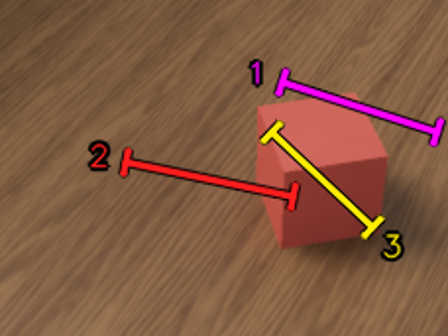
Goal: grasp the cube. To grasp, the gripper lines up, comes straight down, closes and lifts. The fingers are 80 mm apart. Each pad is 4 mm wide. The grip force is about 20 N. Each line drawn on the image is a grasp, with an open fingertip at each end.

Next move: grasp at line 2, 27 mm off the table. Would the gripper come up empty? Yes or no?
Yes
